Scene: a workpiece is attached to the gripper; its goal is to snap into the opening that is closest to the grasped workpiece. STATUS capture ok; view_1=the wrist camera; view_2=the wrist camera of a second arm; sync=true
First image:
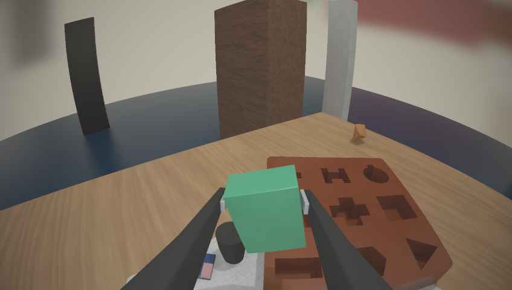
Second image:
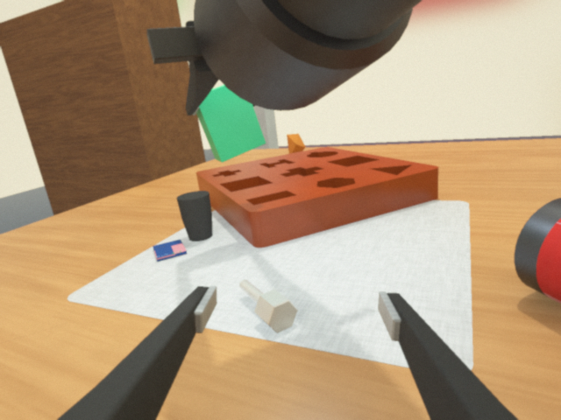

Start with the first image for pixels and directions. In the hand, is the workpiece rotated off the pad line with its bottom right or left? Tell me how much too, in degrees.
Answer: right, 13 degrees

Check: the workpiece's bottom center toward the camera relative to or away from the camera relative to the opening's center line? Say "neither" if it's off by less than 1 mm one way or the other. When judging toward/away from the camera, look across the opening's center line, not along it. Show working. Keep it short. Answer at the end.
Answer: The first image: bottom at (276, 239), opening at (298, 268)
The second image: bottom at (240, 151), opening at (271, 197)
Let g be the gap along the axis, d the offset away from the first image's camera, and s the offset to the right in the first image
s ≈ -21.2 mm
In the first image it looks 15.9 mm out along the axis: 0.52 g + 0.85 d + 0.09 s = 15.9
In the second image it looks 40.3 mm out along the axis: 0.96 g + 0.27 d + 0.04 s = 40.3
Solving: g = 44.7 mm, d = -6.4 mm
Final answer: toward

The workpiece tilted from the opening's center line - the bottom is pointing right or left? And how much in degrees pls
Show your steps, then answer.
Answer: Bottom at (276, 239)
50 mm back along its center line: (261, 184)
If it were straight, that would be at (281, 182)
The difference has a component of 19.8 px left
At about 1.81 px/mm, that's 19.8 / 1.81 = 10.9 mm
Its top leans asin(10.9 / 50) = 13° that way, so its bottom points right
Final answer: right, 13 degrees

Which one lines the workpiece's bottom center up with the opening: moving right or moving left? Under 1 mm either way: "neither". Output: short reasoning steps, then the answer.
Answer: Bottom at (276, 239), opening at (298, 268)
Gap along the axis ≈ 44.5 mm
Pushed straight in, it lands at (272, 269)
Its miss has a component of 24.9 px left
Scale that way ≈ 1.18 px/mm
Offset = 24.9 / 1.18 = 21.1 mm
Final answer: right

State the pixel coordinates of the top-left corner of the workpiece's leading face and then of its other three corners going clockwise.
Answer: (249, 231), (303, 224), (306, 247), (247, 253)

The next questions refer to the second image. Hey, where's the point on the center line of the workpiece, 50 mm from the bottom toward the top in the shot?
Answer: (217, 91)

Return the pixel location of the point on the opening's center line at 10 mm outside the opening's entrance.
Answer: (269, 186)

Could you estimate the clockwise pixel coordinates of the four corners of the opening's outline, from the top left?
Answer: (245, 199), (286, 190), (297, 195), (253, 205)

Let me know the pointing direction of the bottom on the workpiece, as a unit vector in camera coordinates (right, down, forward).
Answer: [0.32, 0.87, 0.38]

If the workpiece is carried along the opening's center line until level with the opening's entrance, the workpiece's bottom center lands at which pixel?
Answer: (248, 203)
